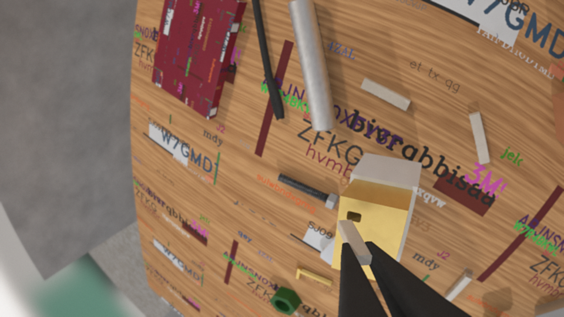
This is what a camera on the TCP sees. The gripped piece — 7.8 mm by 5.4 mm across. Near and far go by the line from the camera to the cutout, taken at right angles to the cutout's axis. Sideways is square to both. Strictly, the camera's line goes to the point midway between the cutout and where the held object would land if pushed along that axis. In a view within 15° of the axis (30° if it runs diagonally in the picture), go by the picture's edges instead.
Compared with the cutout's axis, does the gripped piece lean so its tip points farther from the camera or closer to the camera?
Farther
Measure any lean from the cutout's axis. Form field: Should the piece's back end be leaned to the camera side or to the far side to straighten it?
The back end should be leaned 18.5° to the far side.
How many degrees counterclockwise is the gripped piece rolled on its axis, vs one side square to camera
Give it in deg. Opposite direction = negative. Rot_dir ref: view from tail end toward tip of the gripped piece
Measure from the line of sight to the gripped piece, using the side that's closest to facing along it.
-28.7
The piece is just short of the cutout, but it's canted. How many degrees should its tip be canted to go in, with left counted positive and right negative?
-25.8°
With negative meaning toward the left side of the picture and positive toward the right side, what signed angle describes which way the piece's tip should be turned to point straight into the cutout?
+25.8°
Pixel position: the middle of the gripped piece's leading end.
(344, 224)
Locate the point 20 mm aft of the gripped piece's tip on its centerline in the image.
(354, 243)
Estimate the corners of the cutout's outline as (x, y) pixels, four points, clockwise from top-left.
(347, 210), (361, 213), (360, 223), (346, 219)
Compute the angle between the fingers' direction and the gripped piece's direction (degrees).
0.0
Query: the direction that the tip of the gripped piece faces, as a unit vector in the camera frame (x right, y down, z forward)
[-0.02, -0.23, 0.97]
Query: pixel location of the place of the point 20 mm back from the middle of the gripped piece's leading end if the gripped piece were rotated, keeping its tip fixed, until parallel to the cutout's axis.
(331, 244)
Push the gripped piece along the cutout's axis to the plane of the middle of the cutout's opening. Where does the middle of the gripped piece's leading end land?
(351, 214)
